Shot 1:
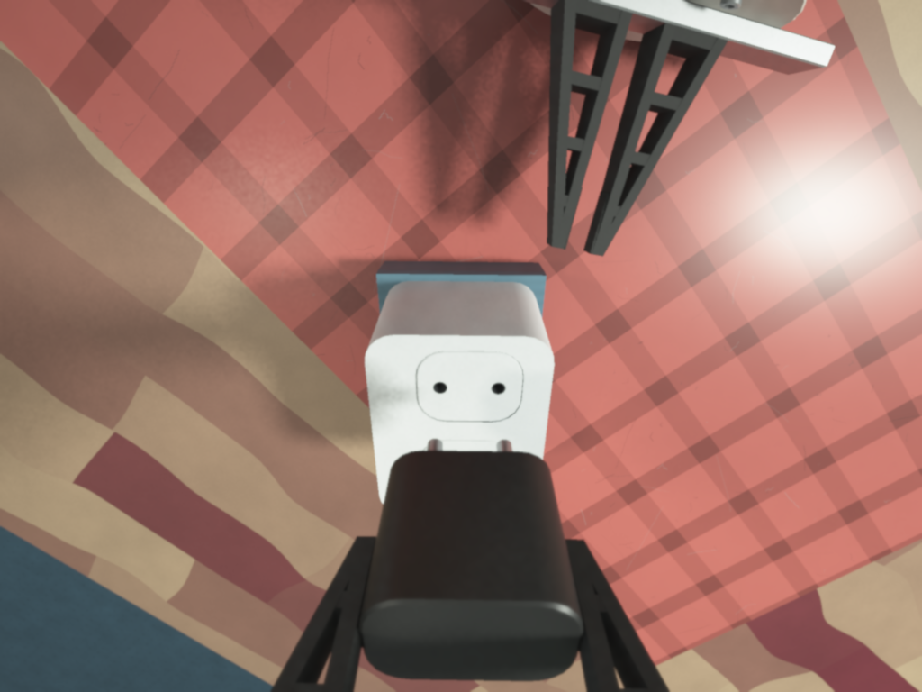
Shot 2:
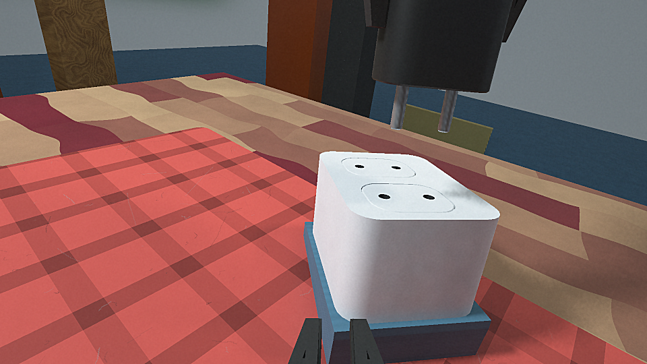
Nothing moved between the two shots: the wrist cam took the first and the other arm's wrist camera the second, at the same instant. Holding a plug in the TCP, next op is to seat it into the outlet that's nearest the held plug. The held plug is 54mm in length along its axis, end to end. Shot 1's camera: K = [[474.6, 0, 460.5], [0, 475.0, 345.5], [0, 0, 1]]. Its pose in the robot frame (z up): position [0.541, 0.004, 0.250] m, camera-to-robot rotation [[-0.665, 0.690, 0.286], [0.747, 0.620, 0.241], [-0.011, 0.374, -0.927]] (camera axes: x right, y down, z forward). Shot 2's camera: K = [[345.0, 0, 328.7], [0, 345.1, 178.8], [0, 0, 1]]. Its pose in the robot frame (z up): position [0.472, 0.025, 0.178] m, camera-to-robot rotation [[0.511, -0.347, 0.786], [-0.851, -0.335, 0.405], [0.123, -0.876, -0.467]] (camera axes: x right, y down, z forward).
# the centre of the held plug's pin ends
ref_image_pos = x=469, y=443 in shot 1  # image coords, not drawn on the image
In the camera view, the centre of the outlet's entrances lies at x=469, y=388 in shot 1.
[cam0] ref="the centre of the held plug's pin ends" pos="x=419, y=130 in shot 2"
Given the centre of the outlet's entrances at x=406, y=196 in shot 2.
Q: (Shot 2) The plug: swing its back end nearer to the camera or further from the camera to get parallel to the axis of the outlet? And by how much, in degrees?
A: 0 degrees
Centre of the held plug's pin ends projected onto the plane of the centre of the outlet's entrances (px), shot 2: x=406, y=196
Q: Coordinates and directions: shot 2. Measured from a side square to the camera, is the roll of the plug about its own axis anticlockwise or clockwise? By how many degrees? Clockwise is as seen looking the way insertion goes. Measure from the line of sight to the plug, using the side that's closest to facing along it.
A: 27 degrees anticlockwise
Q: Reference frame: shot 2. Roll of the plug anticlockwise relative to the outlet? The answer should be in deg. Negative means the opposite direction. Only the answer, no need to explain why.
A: 0
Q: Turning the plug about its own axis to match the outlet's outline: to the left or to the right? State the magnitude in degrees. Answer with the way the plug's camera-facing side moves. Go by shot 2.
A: 0 degrees
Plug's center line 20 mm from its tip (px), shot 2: x=430, y=74
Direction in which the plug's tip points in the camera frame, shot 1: [0.01, -0.49, 0.87]
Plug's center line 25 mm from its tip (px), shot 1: x=469, y=516
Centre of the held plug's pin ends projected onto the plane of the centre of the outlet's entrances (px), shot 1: x=469, y=388
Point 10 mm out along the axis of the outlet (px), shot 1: x=469, y=406
